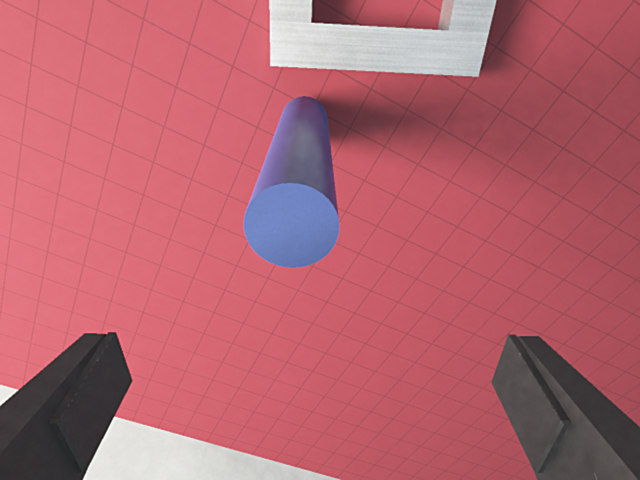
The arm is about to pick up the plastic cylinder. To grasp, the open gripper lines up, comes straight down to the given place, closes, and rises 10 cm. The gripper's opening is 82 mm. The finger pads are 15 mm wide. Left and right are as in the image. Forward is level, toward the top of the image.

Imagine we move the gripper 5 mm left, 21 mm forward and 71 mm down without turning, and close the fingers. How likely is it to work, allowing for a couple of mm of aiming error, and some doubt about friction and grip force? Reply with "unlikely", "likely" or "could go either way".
likely
